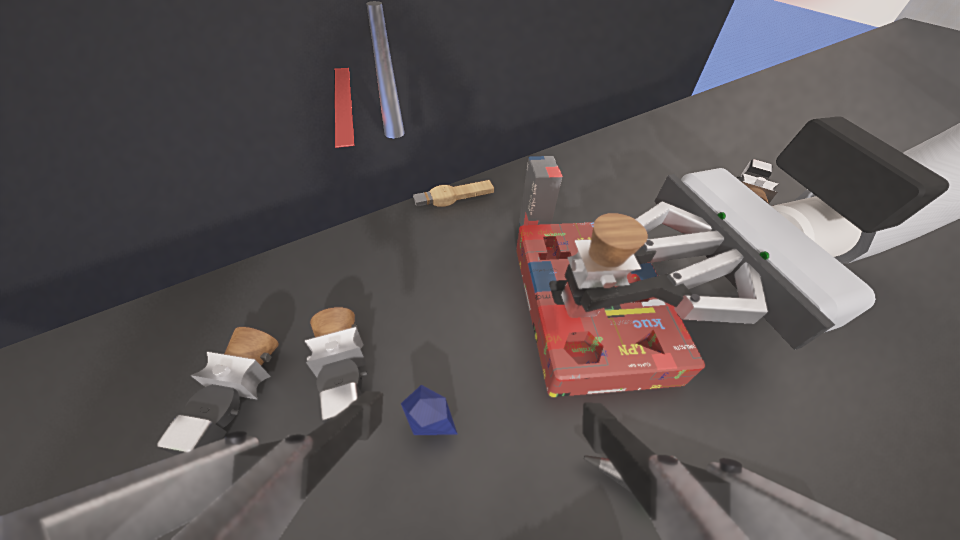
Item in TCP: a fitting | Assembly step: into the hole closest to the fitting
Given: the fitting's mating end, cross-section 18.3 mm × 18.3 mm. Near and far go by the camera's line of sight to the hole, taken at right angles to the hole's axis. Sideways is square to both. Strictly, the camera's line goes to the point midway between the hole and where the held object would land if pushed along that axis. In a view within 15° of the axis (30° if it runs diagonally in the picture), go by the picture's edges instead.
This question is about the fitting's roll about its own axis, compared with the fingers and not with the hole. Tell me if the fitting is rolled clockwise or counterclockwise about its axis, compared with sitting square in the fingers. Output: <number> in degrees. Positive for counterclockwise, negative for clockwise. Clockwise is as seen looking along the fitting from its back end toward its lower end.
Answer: -10

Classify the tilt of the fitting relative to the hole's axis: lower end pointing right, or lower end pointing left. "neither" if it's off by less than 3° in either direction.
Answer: Left

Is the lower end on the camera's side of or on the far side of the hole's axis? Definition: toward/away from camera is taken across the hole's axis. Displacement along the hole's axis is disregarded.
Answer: Camera's side

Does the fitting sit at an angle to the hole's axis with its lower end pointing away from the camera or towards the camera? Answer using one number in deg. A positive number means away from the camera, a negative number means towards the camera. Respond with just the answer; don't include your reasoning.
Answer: 1

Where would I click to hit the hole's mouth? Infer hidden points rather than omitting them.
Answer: (566, 291)

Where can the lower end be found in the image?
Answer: (578, 304)

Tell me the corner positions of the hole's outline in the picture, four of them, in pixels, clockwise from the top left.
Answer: (548, 280), (577, 279), (585, 303), (554, 305)

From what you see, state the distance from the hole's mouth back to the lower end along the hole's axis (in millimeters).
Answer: 2.5 mm

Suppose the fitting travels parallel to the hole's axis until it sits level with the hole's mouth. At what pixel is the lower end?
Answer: (578, 306)
